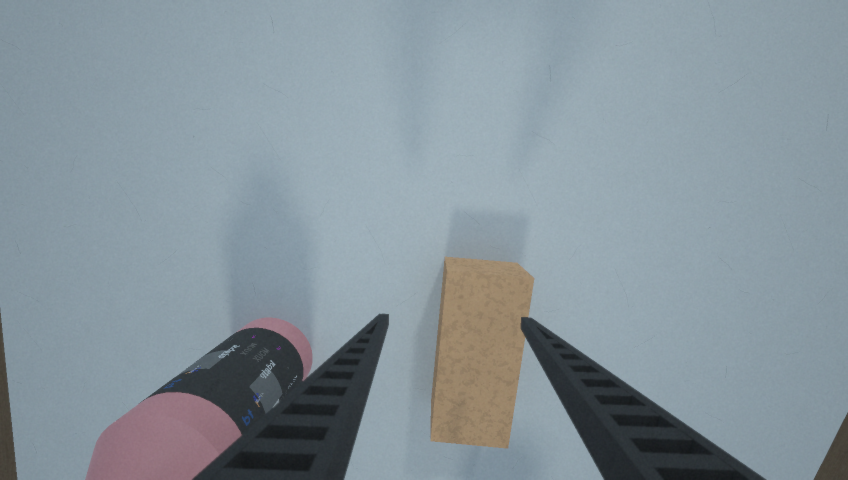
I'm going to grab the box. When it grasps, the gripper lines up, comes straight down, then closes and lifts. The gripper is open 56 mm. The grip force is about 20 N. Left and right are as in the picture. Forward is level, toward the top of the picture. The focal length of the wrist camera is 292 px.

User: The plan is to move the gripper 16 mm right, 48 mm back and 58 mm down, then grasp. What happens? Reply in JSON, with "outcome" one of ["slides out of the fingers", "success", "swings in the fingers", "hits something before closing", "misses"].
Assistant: {"outcome": "success"}
